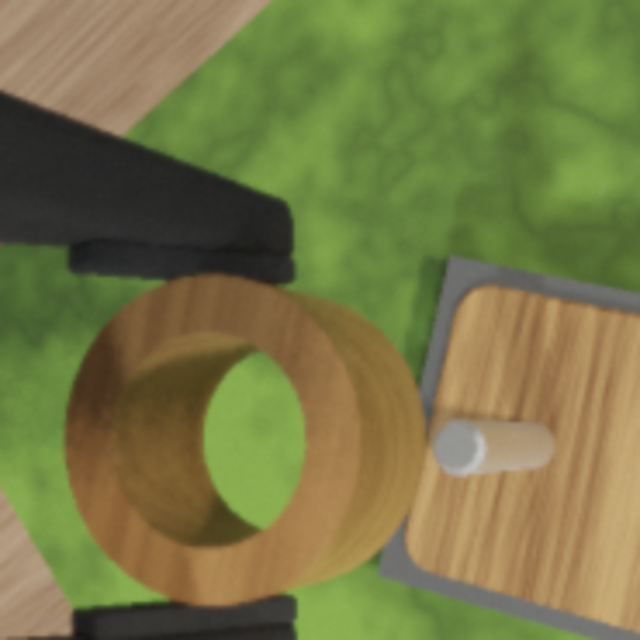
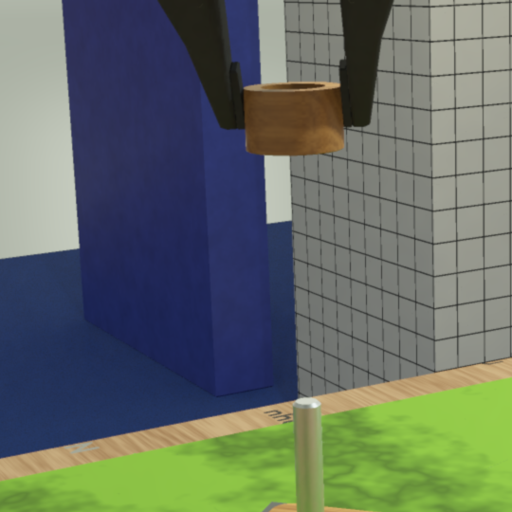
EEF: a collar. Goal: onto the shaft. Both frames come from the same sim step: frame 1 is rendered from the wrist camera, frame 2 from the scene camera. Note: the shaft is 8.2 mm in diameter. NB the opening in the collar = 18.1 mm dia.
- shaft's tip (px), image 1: [456, 447]
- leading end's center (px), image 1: [288, 439]
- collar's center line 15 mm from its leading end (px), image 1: [218, 440]
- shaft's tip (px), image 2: [306, 401]
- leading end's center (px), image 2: [295, 149]
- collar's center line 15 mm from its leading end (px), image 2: [293, 95]
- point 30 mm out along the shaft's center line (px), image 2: [303, 300]
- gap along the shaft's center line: 73 mm
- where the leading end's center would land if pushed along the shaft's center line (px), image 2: [304, 396]
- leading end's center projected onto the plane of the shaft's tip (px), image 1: [487, 438]
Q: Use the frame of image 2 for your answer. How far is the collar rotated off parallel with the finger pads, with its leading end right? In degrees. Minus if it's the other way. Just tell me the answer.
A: 0
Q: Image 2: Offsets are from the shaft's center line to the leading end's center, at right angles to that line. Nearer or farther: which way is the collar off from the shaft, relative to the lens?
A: Farther
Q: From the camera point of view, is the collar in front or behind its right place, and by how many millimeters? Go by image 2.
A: Behind, 5 mm
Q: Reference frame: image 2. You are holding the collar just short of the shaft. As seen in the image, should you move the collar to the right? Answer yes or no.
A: Yes
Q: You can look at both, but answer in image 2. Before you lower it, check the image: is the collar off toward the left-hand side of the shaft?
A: Yes
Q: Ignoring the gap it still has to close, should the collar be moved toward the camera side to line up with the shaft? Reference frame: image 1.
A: No
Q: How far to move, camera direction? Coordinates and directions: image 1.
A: 5 mm away from the camera.
